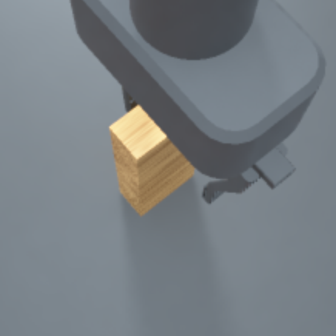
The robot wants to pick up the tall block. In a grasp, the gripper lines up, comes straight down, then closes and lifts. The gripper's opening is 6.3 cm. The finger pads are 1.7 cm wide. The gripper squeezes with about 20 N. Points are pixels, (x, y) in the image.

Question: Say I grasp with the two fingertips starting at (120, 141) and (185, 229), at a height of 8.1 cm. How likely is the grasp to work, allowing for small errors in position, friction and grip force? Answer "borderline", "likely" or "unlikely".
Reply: borderline
